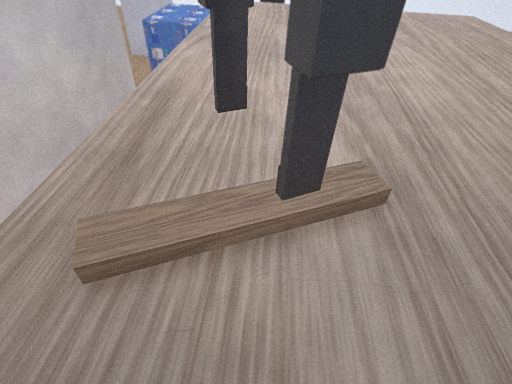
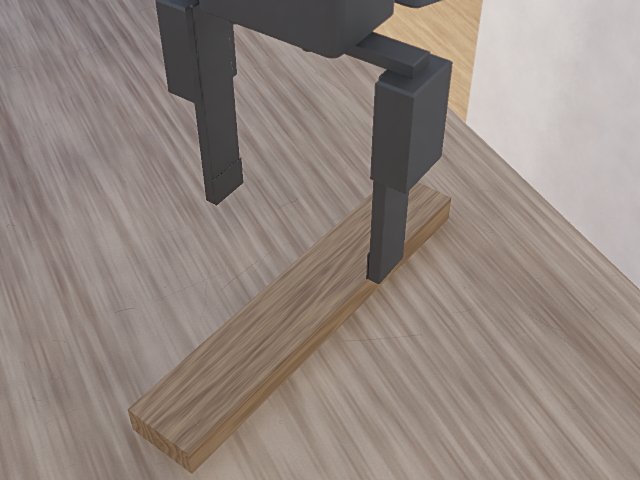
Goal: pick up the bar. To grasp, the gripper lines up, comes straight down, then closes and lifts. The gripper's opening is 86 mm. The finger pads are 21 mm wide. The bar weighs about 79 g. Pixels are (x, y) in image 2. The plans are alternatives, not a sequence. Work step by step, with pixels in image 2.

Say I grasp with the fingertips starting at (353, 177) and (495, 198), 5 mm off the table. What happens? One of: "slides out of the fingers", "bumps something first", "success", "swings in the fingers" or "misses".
Way in: clear.
The fingers overlap it by 12 mm from their tips.
They meet a corner or a slope.
That's too steep for friction to hold.
Answer: slides out of the fingers

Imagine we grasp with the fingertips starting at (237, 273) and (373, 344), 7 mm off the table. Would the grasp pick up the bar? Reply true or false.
Way in: clear.
The fingers overlap it by 9 mm from their tips.
Width at the pads: 38 mm
Once gripped, the pads press on it head-on.
Weight: about 79 g
Center of mass: (308, 301), 5 mm horizontally from the middle of where it's gripped
The pads can hold that.
Answer: true
